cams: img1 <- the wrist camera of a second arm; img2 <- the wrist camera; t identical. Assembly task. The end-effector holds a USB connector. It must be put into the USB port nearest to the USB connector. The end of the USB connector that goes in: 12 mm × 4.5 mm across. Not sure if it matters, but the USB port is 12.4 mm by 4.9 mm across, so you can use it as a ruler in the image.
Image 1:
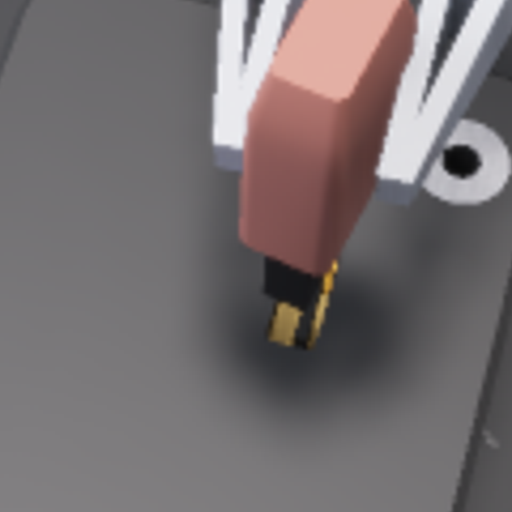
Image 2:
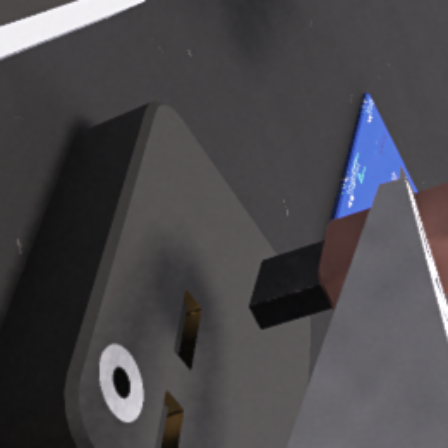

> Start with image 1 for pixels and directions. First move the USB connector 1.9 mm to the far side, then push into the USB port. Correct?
No. Tilt the USB connector's tail end 2° right, pivoting on its tip. Twist it 11° counterclockwise, as seen from its tail end. Then make that move, and guide it straight in.
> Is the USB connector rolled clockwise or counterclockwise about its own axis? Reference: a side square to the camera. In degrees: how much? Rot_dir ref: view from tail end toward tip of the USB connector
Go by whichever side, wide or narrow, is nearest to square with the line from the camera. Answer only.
19° clockwise
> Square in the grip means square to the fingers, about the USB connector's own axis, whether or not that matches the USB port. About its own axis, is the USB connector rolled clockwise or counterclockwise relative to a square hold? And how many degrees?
11° clockwise
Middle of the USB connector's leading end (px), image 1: (310, 253)
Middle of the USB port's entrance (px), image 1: (303, 291)
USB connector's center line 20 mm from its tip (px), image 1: (323, 147)
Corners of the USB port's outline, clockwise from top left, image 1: (295, 232), (342, 245), (312, 351), (264, 338)
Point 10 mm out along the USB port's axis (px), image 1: (313, 246)
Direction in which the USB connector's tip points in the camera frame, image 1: [0.09, 0.45, 0.89]
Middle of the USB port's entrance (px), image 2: (188, 328)
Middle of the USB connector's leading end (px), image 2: (260, 294)
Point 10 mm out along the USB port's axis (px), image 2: (246, 308)
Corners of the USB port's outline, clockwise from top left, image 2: (185, 288), (202, 309), (191, 371), (173, 350)
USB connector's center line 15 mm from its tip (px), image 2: (353, 265)
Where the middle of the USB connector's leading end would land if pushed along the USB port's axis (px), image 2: (190, 319)
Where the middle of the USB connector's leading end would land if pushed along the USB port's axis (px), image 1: (298, 307)
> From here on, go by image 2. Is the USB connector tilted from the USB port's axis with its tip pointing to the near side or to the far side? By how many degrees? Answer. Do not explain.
1° to the near side
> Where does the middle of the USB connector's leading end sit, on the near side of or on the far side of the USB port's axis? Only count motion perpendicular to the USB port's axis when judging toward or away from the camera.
Far side
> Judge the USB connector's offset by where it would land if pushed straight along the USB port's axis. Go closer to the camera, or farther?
Closer.
